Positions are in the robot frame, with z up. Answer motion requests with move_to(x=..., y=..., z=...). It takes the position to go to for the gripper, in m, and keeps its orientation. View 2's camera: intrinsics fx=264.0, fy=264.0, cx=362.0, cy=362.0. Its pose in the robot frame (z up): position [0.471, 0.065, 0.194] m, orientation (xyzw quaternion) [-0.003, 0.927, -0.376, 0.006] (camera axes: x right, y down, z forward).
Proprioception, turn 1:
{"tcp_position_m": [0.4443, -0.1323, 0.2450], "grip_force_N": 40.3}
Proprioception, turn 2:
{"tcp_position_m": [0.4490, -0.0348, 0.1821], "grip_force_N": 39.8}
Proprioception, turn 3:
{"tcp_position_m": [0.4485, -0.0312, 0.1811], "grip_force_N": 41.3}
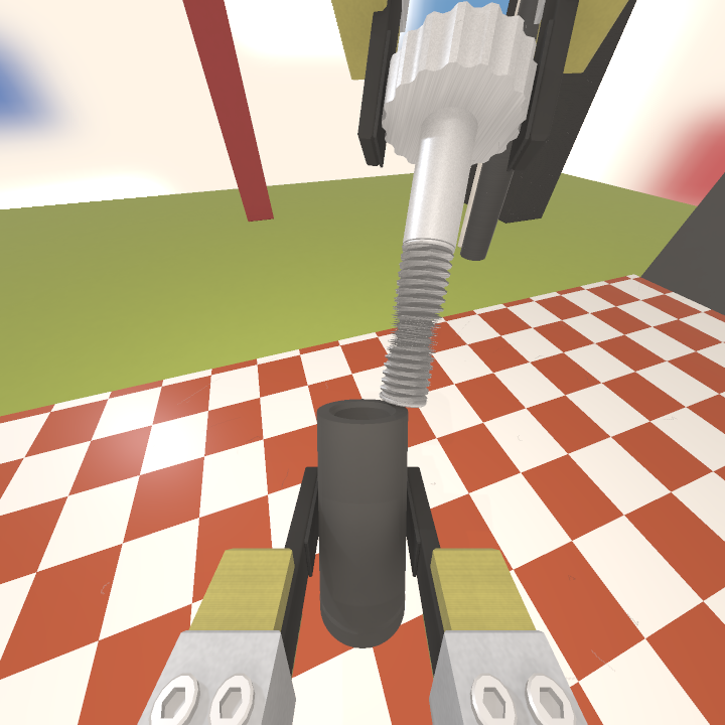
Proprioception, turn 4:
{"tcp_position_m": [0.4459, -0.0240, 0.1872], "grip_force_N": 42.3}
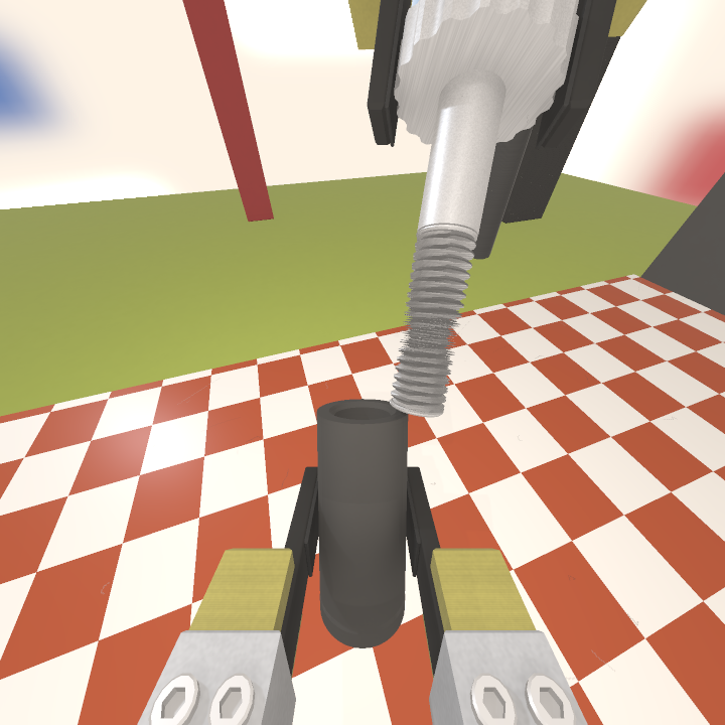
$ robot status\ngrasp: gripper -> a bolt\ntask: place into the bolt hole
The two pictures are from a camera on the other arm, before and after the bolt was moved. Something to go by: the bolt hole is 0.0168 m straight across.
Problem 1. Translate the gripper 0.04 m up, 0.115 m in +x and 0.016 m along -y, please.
move_to(x=0.5609, y=-0.0400, z=0.2272)

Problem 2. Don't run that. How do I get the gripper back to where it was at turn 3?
move_to(x=0.4485, y=-0.0312, z=0.1811)
